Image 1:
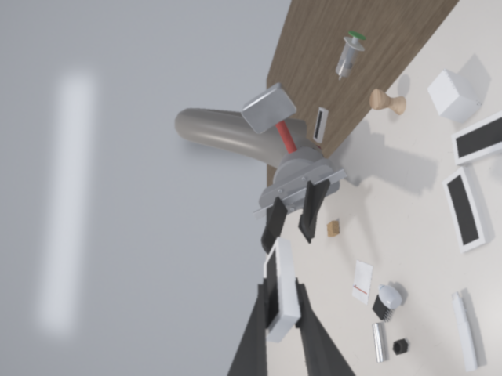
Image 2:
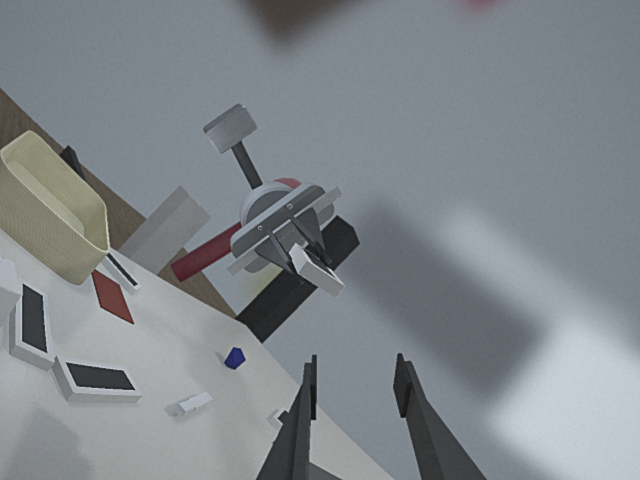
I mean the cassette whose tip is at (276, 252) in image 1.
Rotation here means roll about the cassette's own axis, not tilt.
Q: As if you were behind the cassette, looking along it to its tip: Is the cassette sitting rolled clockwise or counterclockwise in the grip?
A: clockwise

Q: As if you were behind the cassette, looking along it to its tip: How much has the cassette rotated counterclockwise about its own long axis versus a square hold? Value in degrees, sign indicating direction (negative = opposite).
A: -19

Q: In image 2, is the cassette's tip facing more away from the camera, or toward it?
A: toward
